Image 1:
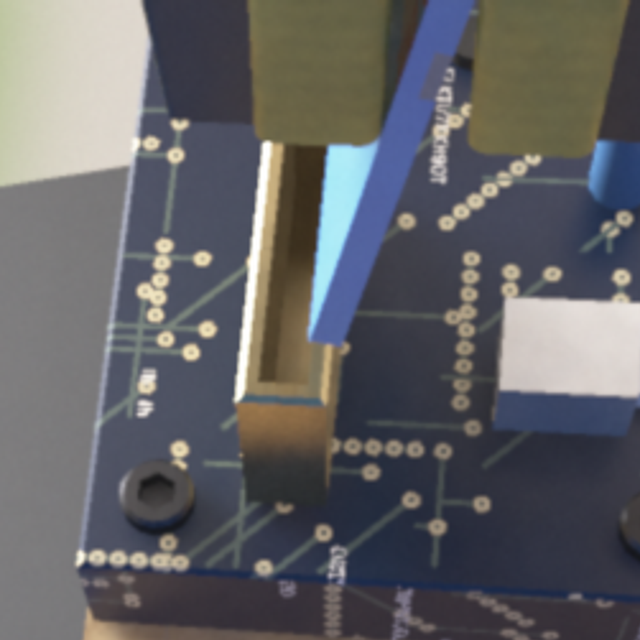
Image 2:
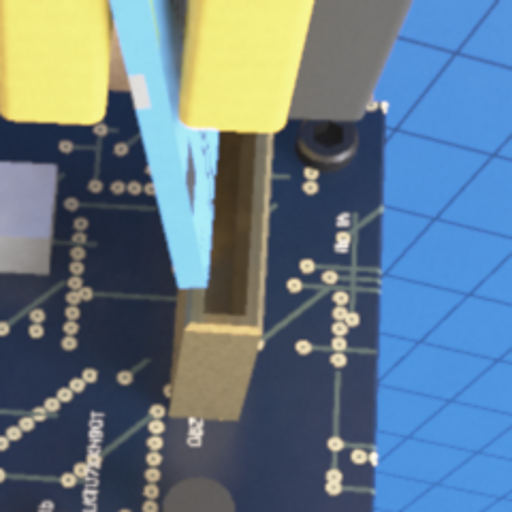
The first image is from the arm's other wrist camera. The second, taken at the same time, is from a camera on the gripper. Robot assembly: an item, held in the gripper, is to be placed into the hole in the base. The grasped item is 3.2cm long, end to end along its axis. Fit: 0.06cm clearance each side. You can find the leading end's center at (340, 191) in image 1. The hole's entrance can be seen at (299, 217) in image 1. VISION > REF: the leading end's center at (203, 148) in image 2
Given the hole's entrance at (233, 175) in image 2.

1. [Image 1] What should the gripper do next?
Swing the item's rear end 13° left and 2° towards the camera, pivoting on its leading end. Move the item 3 mm left. Then push it straight in.
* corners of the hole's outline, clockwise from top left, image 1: (292, 60), (340, 61), (308, 384), (257, 382)
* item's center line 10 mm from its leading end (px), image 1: (378, 76)
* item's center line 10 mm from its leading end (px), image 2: (188, 61)
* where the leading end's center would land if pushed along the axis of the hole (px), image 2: (199, 173)
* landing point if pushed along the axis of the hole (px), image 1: (339, 220)
